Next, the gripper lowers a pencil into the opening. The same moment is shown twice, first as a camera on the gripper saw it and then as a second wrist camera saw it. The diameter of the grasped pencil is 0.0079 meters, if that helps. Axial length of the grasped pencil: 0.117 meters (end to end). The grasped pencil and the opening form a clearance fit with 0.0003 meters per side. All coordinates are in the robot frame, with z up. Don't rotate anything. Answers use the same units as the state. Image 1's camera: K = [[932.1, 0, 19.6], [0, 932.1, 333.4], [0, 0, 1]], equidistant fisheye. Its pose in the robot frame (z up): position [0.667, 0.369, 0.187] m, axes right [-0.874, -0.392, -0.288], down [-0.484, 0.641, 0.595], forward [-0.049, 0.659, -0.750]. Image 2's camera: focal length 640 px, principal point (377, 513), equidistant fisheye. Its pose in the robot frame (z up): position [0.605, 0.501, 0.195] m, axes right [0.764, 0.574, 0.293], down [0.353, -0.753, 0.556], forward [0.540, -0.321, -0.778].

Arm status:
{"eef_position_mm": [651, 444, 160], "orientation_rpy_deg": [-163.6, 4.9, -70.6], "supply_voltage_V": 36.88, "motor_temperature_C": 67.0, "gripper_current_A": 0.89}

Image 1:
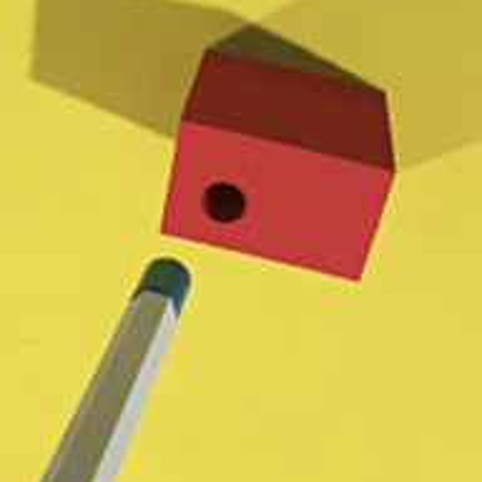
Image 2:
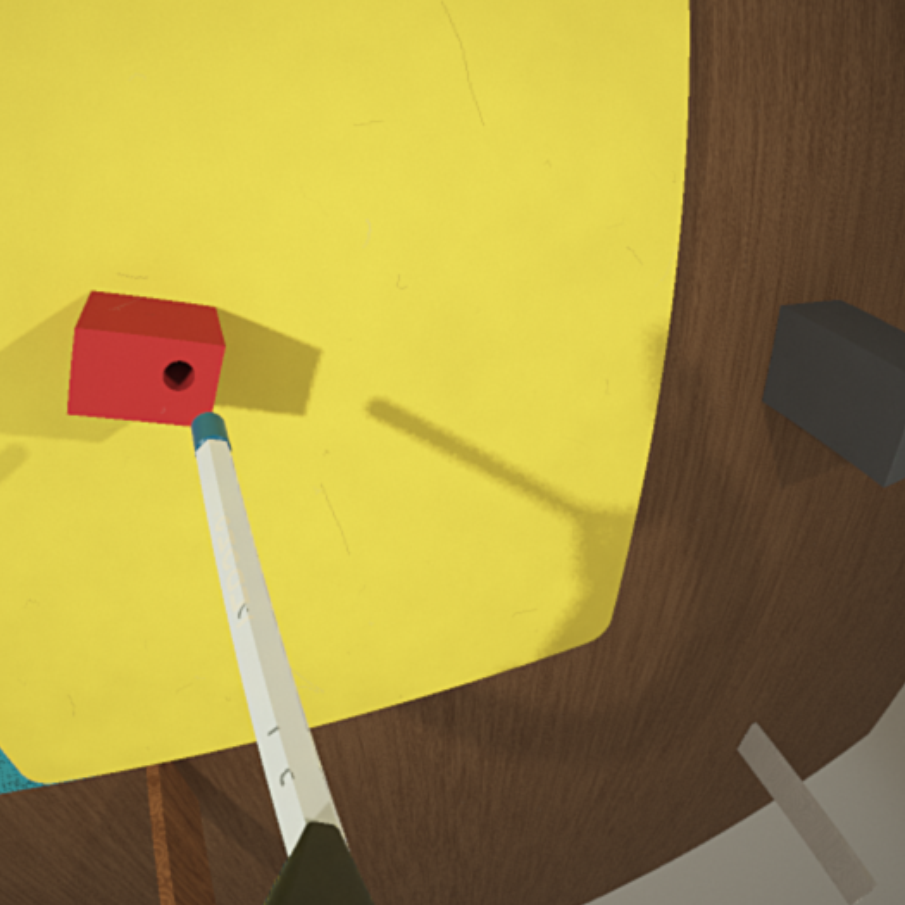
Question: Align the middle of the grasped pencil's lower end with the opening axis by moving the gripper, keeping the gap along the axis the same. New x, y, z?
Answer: [645, 442, 160]
